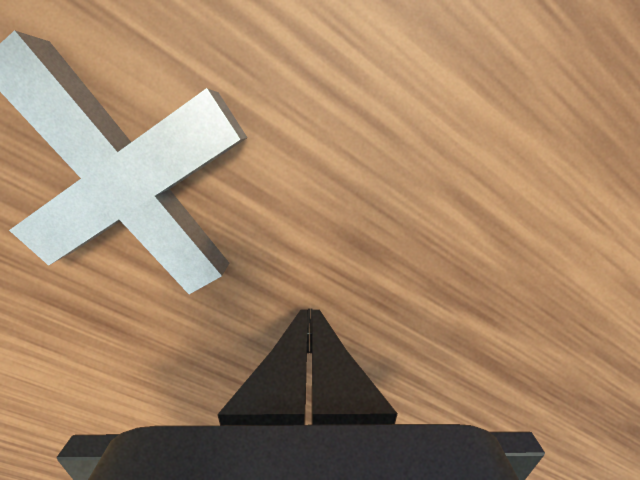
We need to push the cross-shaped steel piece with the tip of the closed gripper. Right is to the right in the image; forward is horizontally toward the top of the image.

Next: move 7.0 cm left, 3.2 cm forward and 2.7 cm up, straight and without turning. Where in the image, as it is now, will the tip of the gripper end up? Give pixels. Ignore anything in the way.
[89, 296]

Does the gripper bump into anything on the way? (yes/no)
no
